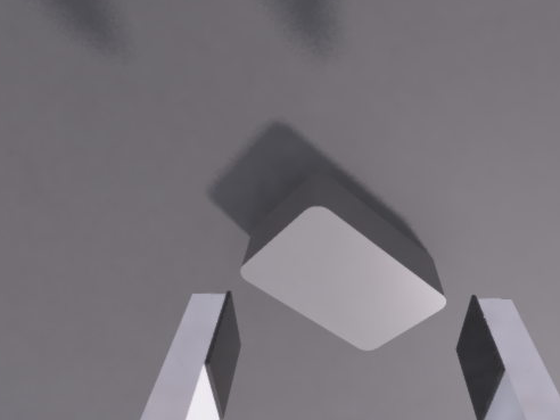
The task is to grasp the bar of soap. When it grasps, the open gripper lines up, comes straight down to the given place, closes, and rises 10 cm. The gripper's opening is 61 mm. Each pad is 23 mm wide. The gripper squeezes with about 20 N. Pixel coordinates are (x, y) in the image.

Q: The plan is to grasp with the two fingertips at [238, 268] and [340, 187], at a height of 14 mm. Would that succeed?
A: Yes.
